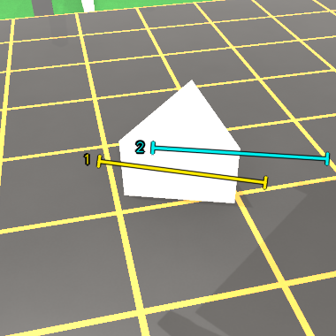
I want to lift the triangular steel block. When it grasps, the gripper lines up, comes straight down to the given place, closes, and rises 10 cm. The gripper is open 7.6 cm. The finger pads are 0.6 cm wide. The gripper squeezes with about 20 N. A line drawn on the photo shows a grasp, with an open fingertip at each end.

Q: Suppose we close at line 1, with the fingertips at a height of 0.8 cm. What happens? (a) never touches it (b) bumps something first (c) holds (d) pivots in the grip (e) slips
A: c
